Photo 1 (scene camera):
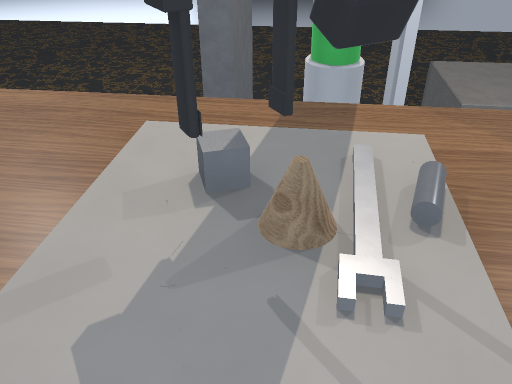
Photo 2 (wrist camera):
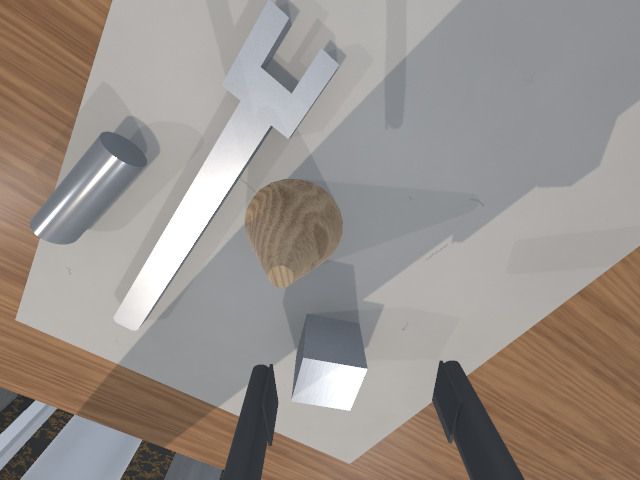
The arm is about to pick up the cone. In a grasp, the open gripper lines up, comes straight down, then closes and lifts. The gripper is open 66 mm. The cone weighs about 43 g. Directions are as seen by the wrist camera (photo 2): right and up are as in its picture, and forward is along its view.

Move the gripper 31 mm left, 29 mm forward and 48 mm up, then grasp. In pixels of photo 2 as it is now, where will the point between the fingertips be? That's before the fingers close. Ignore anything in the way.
(288, 261)

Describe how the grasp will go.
It's held firmly, and lifts cleanly.

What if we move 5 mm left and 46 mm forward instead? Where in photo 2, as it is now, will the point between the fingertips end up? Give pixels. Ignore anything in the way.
(336, 341)

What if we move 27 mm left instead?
(290, 381)

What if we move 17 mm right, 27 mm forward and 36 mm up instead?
(380, 285)

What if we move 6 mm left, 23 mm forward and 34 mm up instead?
(337, 290)

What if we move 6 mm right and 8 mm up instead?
(370, 361)

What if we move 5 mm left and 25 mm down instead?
(343, 443)

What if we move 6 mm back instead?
(356, 389)

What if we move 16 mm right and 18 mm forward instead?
(382, 362)
